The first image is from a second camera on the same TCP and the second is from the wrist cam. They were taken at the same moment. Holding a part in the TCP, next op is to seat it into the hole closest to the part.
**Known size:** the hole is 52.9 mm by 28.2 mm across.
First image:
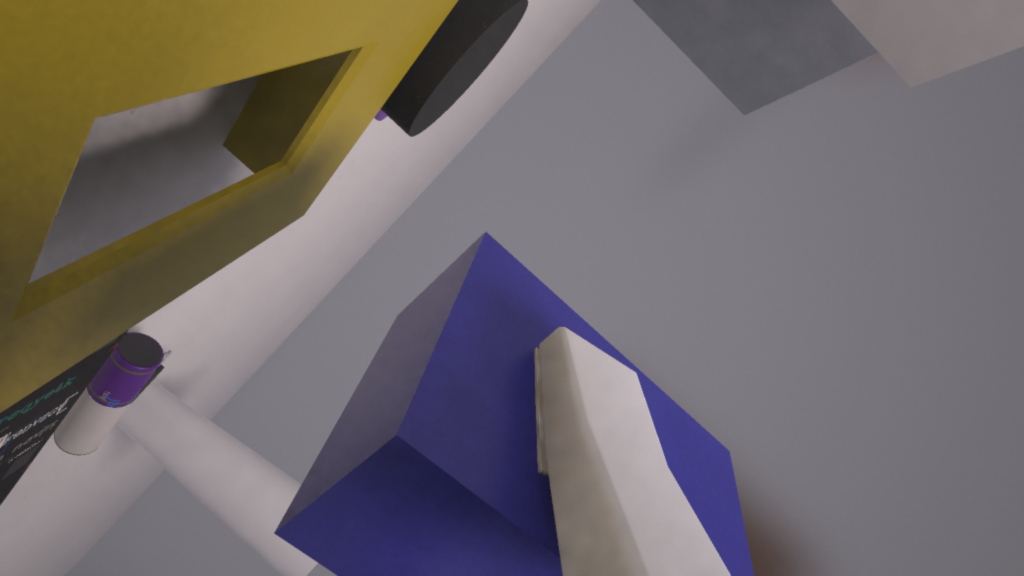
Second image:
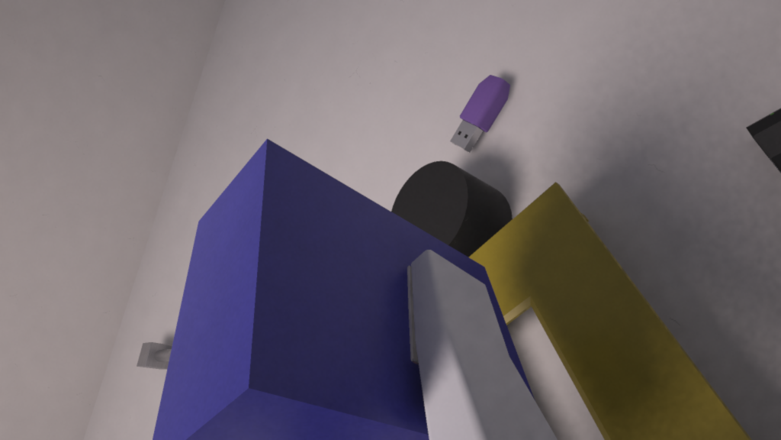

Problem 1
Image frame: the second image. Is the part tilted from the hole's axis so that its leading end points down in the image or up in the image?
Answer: Down

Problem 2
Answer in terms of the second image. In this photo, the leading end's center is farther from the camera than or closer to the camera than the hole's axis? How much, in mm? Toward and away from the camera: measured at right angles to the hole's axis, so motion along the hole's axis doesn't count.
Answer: Closer, 6.3 mm

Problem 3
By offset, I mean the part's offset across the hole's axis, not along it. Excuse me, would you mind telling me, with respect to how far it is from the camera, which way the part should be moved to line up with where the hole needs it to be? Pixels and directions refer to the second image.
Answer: Farther from the camera

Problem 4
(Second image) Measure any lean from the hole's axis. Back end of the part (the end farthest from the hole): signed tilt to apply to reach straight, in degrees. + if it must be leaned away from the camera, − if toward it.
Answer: -2°

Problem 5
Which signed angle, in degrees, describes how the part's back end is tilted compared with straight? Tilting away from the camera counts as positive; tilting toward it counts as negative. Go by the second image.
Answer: +2°

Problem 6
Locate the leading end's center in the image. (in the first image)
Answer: (397, 357)

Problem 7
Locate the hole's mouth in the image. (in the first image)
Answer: (229, 155)

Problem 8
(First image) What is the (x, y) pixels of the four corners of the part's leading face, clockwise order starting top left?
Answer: (397, 315), (485, 231), (396, 434), (273, 533)

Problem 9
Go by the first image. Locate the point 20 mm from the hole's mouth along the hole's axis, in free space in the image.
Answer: (339, 253)

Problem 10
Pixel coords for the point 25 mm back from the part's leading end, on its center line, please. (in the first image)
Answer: (515, 452)

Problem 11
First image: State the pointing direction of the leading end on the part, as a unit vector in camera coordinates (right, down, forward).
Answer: [-0.73, -0.64, -0.24]

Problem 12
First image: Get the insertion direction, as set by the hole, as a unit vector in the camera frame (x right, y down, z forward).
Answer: [-0.73, -0.67, -0.13]

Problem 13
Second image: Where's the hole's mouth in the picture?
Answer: (532, 404)

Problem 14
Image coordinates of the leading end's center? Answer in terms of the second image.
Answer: (473, 377)

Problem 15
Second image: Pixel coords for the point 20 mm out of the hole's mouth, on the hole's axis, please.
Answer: (491, 398)

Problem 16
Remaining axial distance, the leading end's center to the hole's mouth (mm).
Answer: 36.5 mm

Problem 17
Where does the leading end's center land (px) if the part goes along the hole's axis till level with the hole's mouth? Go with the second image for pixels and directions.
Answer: (552, 392)

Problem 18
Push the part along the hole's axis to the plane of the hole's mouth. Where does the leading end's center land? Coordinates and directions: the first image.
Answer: (208, 192)

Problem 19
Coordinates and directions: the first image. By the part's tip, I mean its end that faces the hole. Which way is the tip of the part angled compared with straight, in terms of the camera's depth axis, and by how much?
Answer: Toward the camera, 7°

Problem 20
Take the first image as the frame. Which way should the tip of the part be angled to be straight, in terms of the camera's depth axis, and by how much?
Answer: Away from the camera, 7°

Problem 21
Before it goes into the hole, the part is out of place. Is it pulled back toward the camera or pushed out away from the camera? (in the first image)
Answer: Pushed out

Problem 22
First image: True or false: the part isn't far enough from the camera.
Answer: False
